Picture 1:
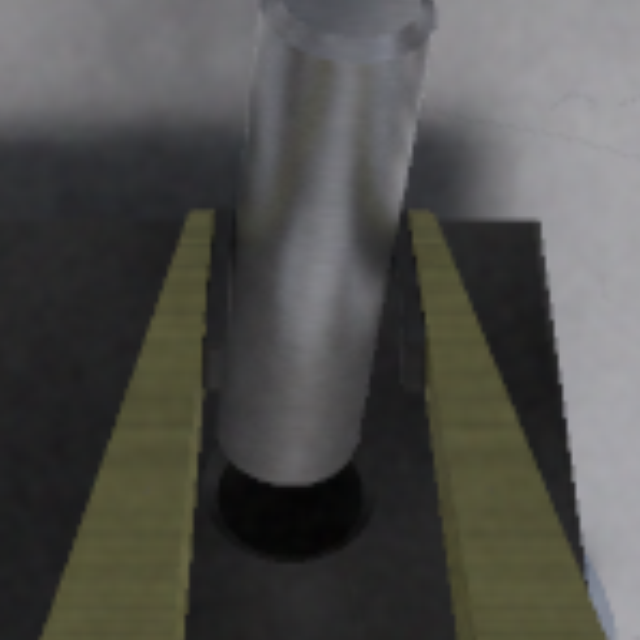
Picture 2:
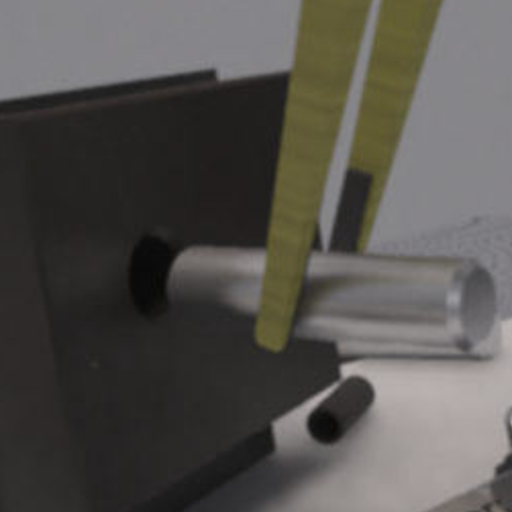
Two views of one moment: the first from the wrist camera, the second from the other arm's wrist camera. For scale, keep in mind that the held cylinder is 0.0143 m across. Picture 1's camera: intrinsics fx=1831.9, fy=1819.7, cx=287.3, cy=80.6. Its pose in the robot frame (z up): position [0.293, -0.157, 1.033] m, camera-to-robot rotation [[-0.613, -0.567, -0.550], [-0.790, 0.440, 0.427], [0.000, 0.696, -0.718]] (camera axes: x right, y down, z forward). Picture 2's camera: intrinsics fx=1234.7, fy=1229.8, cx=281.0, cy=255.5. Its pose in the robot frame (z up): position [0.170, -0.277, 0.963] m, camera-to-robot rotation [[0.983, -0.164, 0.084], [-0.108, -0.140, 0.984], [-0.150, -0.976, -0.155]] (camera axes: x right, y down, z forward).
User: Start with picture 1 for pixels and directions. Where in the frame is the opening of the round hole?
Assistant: x=290, y=485

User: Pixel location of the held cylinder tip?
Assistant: x=285, y=435

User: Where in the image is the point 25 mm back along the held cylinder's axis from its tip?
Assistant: x=310, y=263

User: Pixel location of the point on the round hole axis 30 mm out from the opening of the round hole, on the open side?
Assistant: x=290, y=298

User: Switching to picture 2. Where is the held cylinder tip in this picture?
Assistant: x=189, y=287

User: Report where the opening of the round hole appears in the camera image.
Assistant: x=160, y=276

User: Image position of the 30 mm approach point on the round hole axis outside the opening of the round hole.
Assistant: x=305, y=270

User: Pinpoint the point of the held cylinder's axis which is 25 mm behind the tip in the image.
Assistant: x=305, y=294

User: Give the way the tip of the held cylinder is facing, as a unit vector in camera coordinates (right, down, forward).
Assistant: [-0.80, -0.03, 0.60]

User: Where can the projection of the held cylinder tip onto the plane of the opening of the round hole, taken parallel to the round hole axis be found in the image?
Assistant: x=164, y=288

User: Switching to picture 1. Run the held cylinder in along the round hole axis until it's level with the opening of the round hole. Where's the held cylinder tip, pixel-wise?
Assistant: x=285, y=466

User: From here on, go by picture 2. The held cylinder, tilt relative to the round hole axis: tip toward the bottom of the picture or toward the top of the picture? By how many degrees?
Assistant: 4 deg up

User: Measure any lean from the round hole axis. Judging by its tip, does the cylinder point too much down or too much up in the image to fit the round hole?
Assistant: up

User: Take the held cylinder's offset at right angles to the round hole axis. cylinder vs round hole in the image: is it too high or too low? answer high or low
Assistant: low

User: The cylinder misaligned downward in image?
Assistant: Yes

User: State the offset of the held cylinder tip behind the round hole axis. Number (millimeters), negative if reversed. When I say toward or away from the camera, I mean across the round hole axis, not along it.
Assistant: 1

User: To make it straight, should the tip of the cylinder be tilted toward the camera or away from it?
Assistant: The tip should be tilted 4° toward the camera.

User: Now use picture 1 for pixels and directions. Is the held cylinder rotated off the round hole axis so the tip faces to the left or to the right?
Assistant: left

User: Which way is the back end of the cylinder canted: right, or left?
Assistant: It's canted right.
